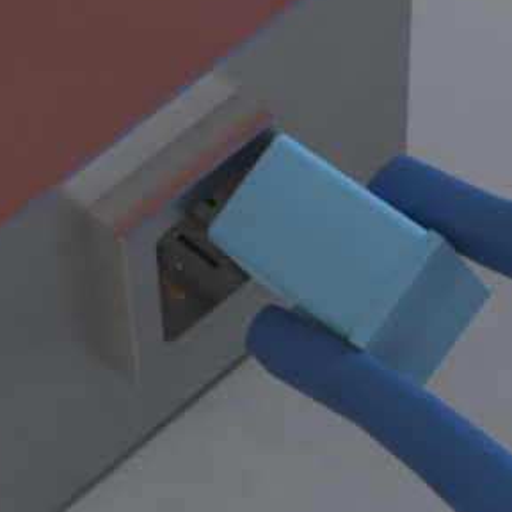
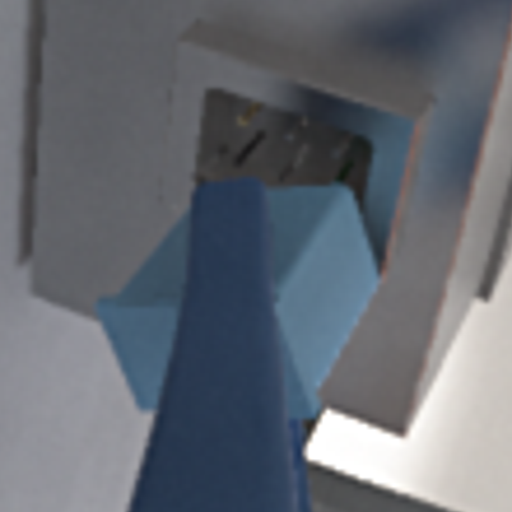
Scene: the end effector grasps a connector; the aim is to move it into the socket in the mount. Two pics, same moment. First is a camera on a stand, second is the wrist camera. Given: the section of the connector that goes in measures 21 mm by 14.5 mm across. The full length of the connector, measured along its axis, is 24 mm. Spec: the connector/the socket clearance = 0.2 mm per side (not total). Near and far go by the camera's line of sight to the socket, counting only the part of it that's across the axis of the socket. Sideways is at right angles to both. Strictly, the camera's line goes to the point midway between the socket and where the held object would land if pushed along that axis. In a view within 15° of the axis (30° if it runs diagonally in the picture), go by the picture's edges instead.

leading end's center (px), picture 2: (287, 238)

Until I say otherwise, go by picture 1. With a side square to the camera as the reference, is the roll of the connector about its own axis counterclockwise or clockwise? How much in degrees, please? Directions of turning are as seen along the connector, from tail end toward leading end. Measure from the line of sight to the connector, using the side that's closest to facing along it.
clockwise, 4°
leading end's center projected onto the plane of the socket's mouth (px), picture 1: (258, 200)

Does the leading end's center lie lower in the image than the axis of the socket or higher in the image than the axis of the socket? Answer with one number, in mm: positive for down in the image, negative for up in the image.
-9.0
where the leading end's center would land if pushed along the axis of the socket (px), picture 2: (293, 230)

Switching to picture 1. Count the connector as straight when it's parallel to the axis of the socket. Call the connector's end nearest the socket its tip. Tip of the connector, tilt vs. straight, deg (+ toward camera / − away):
2°

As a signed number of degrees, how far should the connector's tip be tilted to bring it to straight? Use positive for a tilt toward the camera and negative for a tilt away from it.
-2°
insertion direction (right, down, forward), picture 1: [-0.73, -0.57, 0.39]
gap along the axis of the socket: 1.7 mm
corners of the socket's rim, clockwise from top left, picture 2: (205, 83), (376, 140), (354, 244), (192, 187)

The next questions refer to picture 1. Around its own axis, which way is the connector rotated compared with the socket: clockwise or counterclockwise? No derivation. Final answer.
counterclockwise

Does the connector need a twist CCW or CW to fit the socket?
It needs a 25° twist CW.
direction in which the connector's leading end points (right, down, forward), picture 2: [0.43, -0.45, 0.78]

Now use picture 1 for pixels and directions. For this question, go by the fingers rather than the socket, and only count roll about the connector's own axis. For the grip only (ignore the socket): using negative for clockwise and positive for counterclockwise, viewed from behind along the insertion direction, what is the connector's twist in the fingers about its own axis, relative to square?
9°

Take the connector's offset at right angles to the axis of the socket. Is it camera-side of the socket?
No.

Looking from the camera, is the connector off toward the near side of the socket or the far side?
Far side
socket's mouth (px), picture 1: (206, 258)

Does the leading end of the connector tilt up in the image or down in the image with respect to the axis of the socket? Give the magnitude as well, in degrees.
down, 3°

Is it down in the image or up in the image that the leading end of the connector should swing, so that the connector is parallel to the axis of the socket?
up
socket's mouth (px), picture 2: (280, 165)
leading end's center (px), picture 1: (269, 208)
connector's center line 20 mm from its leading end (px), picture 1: (402, 301)
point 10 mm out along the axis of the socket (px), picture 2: (247, 207)

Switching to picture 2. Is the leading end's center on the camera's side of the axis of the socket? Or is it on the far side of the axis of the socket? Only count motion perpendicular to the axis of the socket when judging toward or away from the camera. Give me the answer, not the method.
far side

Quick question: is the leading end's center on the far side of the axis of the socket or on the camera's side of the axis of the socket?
far side
